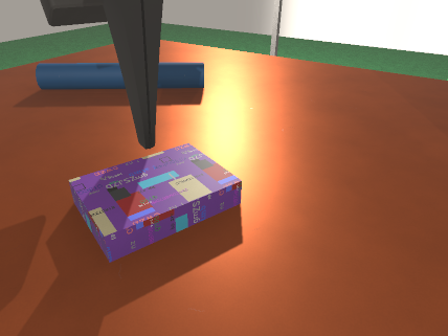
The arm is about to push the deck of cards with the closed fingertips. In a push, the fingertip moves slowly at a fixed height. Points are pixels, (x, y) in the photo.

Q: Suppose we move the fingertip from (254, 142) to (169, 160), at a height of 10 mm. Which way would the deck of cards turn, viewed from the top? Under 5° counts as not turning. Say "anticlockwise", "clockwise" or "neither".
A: anticlockwise
